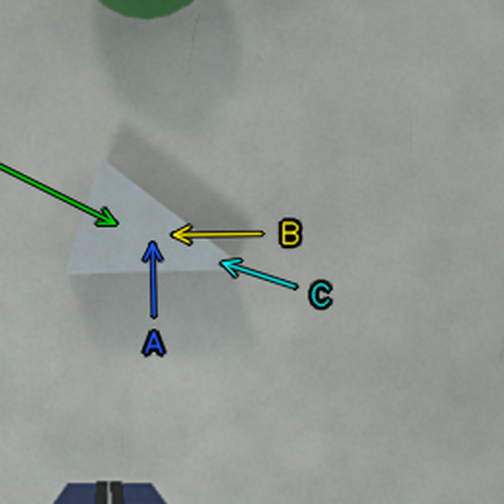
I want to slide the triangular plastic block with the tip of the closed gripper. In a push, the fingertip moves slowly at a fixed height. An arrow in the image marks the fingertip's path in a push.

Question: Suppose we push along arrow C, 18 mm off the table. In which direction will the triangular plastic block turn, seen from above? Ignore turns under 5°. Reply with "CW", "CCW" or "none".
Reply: none
